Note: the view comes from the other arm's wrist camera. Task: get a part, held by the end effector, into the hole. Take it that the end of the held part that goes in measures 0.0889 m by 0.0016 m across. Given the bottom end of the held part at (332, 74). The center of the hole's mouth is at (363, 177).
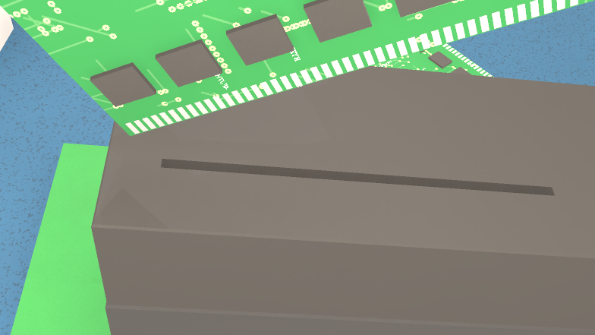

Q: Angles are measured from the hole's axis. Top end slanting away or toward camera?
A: toward
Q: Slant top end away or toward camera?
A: away
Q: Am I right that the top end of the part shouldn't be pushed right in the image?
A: No
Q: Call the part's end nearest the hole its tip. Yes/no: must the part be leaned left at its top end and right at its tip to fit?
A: no
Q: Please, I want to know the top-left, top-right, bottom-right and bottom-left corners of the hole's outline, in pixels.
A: (168, 159), (546, 186), (549, 195), (166, 167)
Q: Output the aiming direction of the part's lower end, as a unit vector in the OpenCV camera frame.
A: [0.39, 0.51, 0.77]
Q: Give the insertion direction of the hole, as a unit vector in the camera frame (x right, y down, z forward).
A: [-0.12, 0.61, 0.79]
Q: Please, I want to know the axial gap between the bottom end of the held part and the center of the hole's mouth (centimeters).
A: 2.9
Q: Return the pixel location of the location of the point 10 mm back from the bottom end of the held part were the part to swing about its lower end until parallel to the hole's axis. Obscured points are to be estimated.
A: (343, 30)
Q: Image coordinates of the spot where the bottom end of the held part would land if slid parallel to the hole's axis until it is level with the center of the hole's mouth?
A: (308, 172)
